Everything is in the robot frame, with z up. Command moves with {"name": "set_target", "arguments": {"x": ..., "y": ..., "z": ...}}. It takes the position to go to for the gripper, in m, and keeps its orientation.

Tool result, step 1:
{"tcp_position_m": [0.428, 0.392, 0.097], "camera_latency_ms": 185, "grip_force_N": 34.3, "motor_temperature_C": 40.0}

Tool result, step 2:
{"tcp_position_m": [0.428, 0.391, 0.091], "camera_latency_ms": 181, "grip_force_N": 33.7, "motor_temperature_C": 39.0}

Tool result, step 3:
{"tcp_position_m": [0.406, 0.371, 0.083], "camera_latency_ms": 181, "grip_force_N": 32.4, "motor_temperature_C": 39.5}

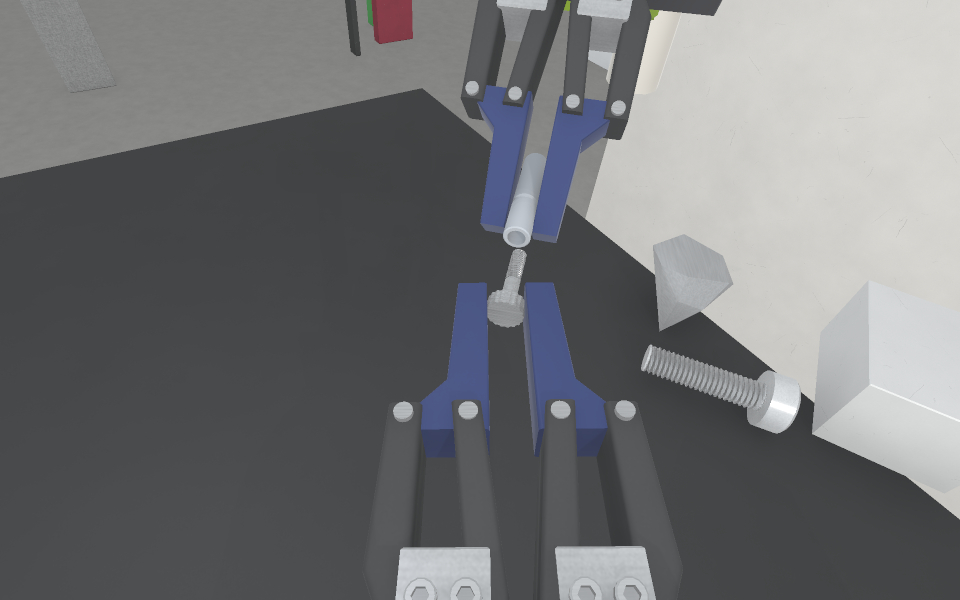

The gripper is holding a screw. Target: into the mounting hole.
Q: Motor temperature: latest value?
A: 39.5 C
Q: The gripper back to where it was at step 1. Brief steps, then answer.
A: Now at [0.406, 0.371, 0.083]
Move by [0.022, 0.021, 0.014]
x: 0.406 + 0.022 = 0.428
y: 0.371 + 0.021 = 0.392
z: 0.083 + 0.014 = 0.097
Answer: {"name": "set_target", "arguments": {"x": 0.428, "y": 0.392, "z": 0.097}}
